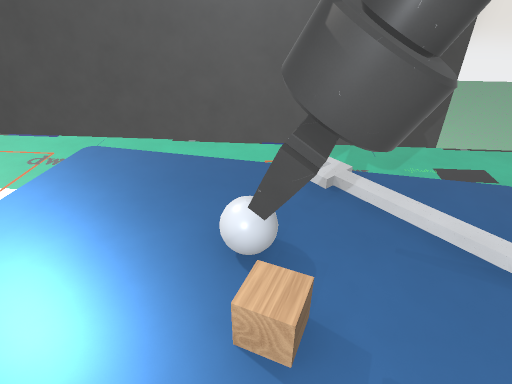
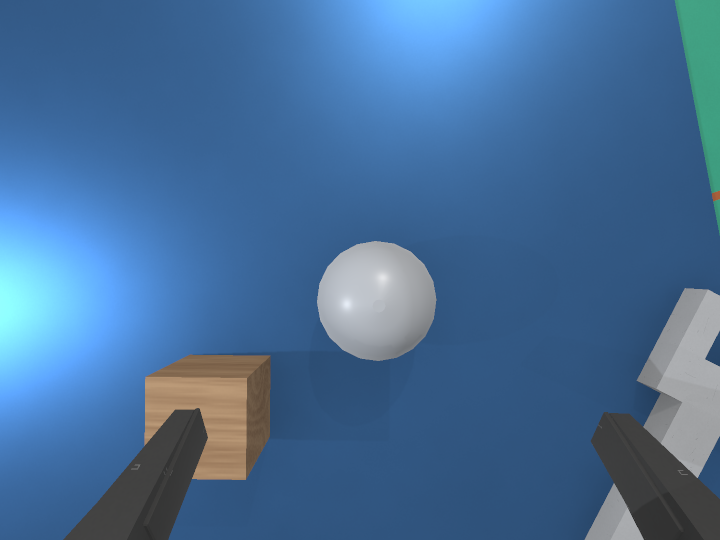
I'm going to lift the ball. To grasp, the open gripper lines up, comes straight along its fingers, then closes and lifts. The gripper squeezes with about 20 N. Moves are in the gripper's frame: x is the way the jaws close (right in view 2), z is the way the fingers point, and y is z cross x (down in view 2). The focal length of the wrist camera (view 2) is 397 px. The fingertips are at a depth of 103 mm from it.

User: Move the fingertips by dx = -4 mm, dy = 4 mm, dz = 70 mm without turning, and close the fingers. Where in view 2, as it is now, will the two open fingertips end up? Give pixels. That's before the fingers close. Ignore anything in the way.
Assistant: [253, 287] and [497, 289]

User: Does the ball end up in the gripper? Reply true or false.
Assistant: true
